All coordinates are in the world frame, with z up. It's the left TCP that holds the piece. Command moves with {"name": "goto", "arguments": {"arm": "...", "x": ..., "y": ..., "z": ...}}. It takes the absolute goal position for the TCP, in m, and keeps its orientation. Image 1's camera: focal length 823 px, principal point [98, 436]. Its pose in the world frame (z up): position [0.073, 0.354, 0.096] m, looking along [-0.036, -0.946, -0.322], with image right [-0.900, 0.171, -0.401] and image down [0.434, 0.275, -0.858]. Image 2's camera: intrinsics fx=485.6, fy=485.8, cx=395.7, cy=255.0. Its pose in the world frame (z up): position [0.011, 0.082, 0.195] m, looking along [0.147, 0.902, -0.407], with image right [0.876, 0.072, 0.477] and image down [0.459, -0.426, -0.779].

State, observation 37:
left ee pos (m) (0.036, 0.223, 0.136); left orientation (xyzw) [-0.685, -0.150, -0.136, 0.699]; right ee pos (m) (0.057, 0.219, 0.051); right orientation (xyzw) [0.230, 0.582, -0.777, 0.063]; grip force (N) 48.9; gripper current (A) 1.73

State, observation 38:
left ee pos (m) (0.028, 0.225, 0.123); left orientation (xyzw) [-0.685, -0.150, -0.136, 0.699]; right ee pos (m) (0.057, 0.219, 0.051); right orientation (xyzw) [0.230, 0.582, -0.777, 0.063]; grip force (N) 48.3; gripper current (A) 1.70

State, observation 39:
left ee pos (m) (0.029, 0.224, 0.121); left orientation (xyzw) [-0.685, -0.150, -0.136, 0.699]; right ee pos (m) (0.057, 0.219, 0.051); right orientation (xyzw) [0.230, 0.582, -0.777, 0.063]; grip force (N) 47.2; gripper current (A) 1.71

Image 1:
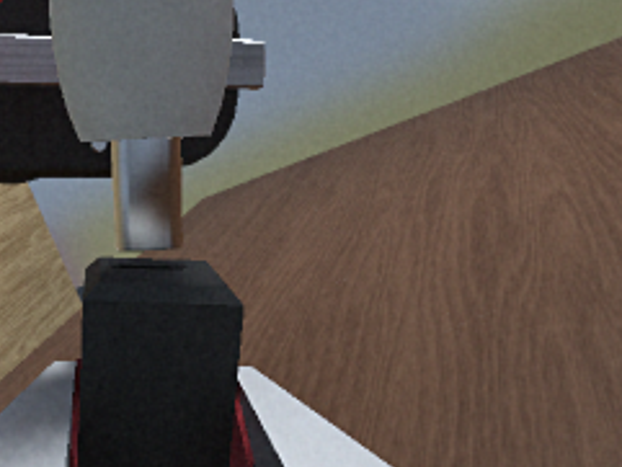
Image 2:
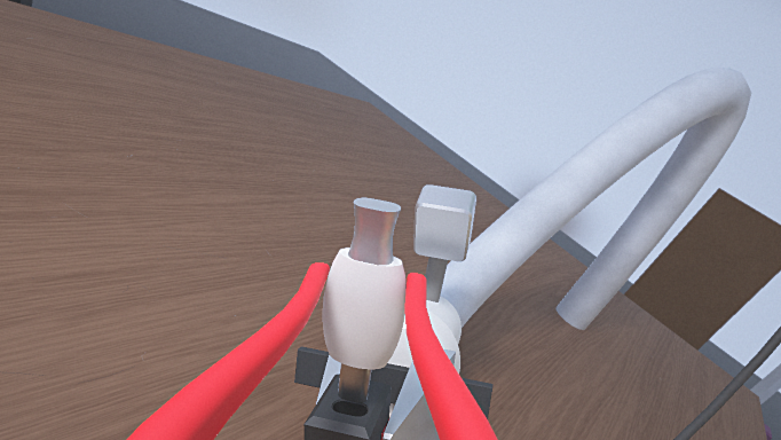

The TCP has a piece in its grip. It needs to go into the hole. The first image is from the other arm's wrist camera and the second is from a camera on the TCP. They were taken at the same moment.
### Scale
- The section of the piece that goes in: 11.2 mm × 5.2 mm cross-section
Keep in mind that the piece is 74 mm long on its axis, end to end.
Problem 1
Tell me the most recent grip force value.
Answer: 47.2 N
